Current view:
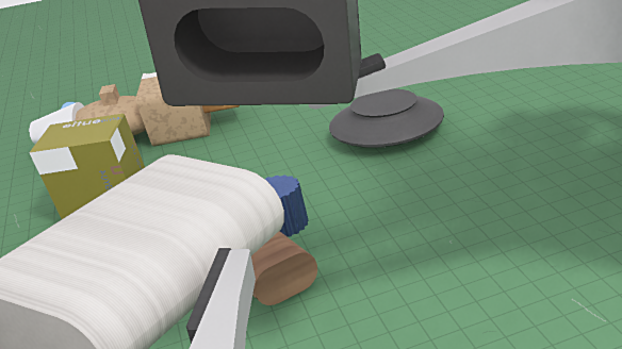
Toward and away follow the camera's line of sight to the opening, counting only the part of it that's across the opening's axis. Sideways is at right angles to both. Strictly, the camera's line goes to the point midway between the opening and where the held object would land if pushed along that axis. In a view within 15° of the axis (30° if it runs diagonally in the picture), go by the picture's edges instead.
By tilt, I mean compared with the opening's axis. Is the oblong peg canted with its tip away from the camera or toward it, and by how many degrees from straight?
Tip toward the camera, 14°
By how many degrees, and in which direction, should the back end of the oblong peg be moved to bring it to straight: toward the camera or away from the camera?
14°, toward the camera
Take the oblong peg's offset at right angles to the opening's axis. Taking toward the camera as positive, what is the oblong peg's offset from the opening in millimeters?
-19 mm
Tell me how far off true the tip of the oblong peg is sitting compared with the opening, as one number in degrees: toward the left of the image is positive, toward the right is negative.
-19°
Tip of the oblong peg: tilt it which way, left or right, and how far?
19° to the left
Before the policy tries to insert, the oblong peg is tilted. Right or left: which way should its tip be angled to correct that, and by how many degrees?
Left, 19 degrees
